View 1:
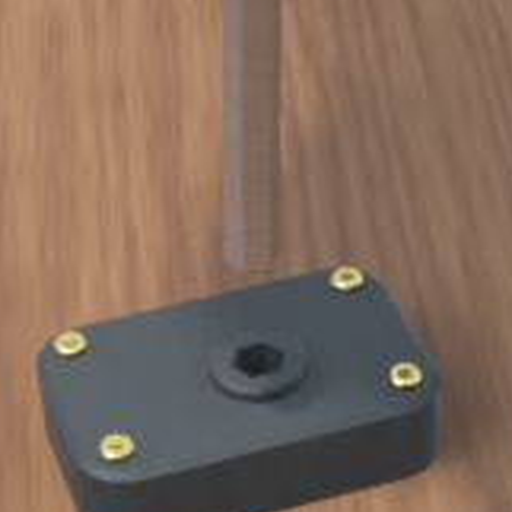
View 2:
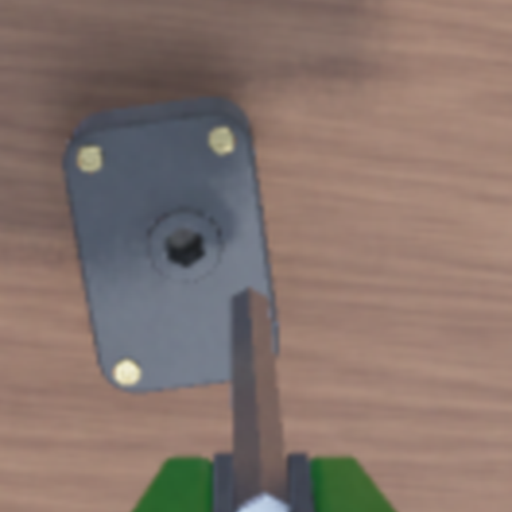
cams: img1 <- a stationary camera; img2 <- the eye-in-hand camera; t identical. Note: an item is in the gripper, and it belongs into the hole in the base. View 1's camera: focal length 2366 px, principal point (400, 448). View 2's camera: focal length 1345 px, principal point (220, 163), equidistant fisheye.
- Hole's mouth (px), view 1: (258, 359)
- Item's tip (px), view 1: (252, 260)
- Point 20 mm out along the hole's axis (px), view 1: (252, 244)
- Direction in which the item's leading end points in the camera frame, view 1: [-0.04, 0.75, 0.66]
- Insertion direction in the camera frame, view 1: [0.00, 0.75, 0.66]
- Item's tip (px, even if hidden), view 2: (248, 307)
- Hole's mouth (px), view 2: (184, 247)
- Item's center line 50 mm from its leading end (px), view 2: (256, 428)
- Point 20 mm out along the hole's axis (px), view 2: (181, 284)
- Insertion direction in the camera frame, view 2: [0.00, -0.25, 0.97]
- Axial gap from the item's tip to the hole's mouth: 25.7 mm
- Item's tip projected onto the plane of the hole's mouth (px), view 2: (246, 257)
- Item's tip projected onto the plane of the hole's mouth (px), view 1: (260, 412)
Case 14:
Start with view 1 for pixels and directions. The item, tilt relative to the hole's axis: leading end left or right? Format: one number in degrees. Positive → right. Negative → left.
-2
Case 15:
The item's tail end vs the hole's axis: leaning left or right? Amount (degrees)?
Right, 2 degrees
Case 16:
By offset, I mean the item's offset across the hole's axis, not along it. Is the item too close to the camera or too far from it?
Too close
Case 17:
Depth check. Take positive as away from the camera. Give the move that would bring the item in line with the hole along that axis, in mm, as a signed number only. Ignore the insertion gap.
+11.2
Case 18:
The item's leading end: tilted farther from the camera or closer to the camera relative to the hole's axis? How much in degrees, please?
0 degrees
